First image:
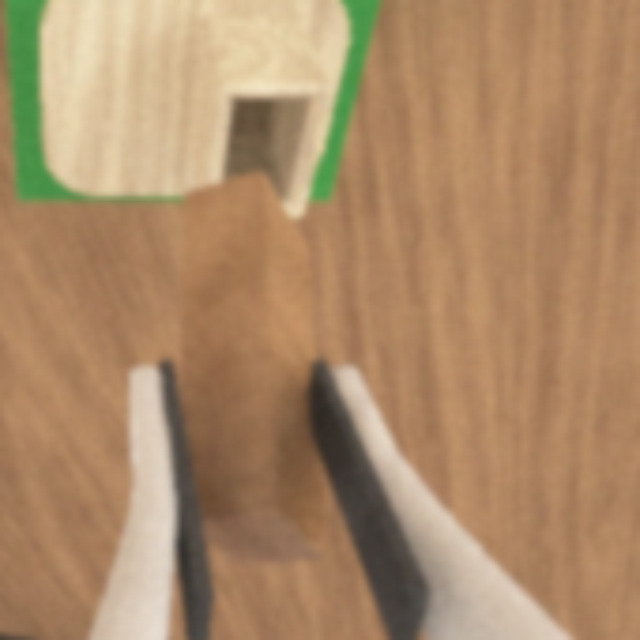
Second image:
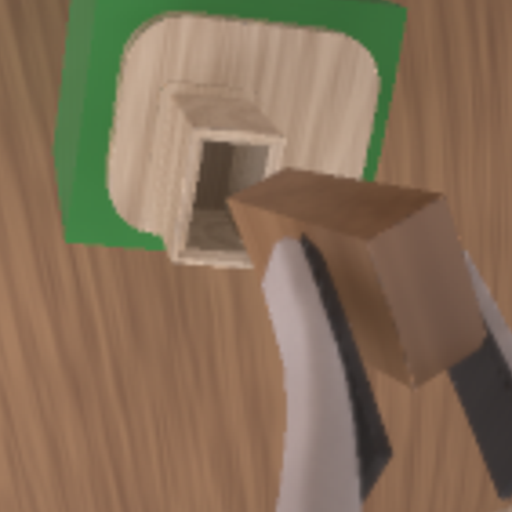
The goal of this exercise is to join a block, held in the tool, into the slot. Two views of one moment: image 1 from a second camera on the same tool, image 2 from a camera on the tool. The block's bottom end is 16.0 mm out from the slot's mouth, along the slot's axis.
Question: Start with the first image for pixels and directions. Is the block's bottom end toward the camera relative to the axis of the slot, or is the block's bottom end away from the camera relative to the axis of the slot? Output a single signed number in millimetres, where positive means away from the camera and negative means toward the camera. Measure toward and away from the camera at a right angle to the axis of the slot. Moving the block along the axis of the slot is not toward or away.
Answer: -1.6
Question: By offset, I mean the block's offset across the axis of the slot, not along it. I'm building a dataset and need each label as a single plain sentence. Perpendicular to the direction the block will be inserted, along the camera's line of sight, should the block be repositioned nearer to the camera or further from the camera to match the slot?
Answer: It should be repositioned further from the camera.
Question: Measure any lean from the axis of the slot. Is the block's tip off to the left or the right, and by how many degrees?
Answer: The right, 9.7°
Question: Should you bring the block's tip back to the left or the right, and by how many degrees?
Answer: The left, 9.7°
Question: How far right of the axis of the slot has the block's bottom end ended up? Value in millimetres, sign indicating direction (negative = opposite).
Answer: -4.6
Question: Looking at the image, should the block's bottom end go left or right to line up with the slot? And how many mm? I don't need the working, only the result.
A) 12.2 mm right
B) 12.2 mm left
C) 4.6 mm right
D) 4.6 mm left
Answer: C
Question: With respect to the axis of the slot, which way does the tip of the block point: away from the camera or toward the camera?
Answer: toward
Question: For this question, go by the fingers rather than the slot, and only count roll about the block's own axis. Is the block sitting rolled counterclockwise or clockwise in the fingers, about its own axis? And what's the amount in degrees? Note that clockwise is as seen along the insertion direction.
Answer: counterclockwise, 29.9°
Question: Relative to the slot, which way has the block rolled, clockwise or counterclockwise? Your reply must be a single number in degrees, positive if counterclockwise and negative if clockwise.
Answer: +29.2
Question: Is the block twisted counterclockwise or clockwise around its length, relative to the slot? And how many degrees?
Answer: counterclockwise, 29.2°
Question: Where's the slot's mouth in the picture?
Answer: x=263, y=156
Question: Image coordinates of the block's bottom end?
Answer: x=248, y=219
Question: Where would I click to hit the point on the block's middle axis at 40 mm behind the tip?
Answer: x=255, y=480
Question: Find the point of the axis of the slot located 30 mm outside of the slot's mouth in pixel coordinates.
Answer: x=299, y=283
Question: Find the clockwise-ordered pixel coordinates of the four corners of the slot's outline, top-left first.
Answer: x=233, y=101, x=313, y=101, x=290, y=206, x=218, y=206
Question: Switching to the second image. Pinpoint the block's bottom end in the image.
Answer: x=277, y=237
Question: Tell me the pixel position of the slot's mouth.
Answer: x=228, y=200
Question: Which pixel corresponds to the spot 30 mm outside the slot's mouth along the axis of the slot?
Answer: x=272, y=272
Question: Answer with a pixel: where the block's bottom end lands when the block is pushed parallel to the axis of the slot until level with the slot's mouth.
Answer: x=254, y=203
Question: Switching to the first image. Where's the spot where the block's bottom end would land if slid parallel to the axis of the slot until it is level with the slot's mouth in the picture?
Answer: x=233, y=156
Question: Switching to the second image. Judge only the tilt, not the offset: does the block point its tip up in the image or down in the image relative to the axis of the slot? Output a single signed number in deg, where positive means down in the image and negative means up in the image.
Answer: +14.7
